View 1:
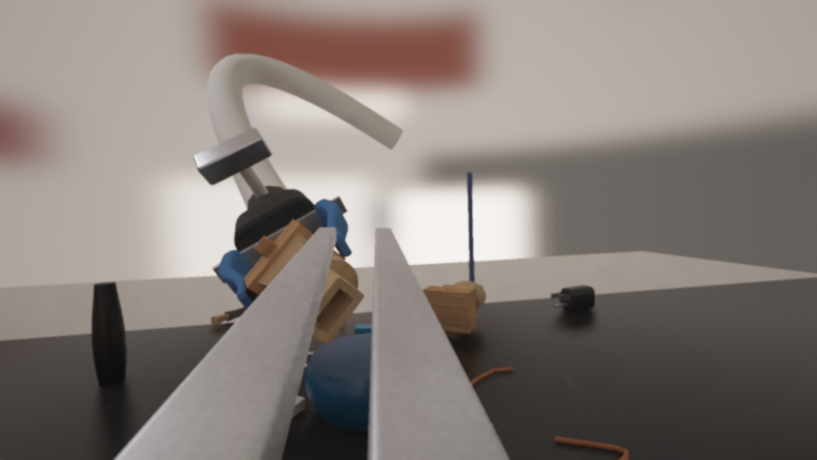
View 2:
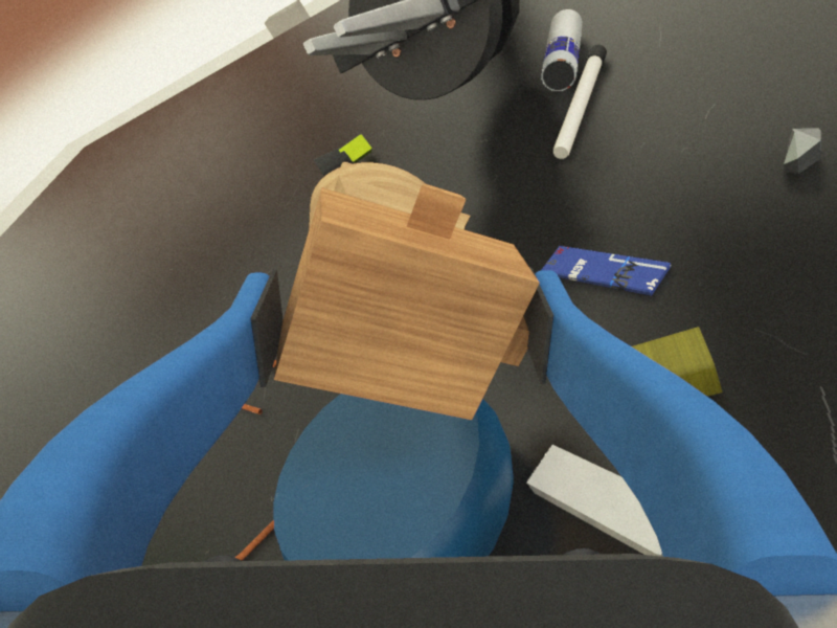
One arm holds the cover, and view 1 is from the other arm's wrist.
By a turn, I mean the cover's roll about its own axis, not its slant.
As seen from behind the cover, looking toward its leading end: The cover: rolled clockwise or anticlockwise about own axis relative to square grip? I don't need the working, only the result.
Clockwise

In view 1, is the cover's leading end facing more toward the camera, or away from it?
Toward

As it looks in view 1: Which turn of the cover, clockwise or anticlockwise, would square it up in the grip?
Clockwise

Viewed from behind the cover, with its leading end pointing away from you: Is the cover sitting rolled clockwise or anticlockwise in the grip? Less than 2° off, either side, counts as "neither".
Clockwise
